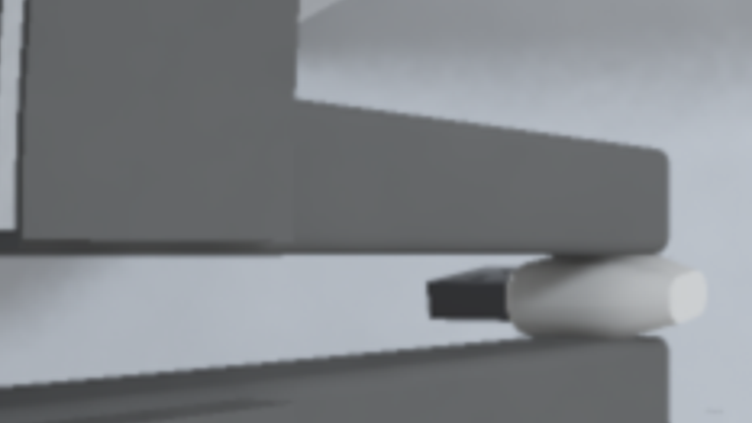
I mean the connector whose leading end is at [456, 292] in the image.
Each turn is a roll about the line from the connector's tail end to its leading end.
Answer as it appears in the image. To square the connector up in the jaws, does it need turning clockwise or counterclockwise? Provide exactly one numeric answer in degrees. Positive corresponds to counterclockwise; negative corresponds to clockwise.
-8
